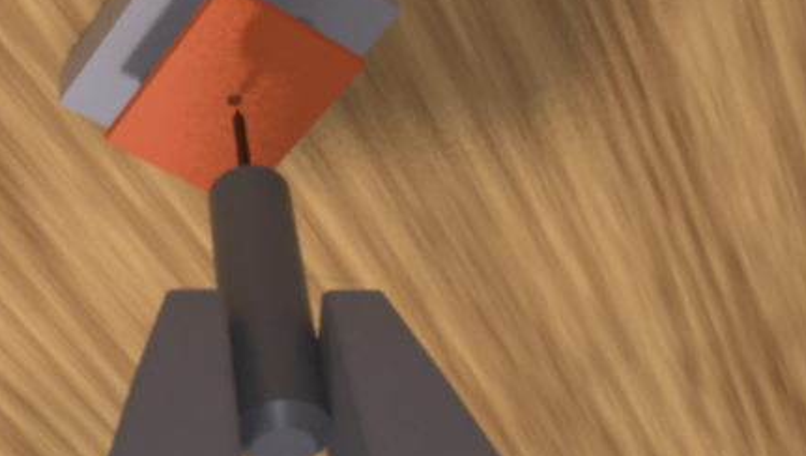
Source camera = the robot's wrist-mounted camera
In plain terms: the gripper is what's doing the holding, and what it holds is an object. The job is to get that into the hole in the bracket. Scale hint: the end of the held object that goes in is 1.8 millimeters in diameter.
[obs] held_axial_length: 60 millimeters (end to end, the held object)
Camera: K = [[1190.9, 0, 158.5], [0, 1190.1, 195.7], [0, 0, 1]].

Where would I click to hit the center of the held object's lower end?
(237, 109)
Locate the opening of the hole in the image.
(234, 100)
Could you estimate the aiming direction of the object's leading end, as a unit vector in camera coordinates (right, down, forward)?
[-0.03, -0.63, 0.77]
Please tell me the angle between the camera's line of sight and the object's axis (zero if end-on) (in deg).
35
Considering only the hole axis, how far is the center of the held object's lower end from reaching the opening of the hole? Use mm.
2.3 mm
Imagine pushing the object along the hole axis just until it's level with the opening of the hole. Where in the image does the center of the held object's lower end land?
(235, 100)
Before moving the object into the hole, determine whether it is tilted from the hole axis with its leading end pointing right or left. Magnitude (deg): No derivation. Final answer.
0°
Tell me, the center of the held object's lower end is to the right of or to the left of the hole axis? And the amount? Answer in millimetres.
0.1 mm right
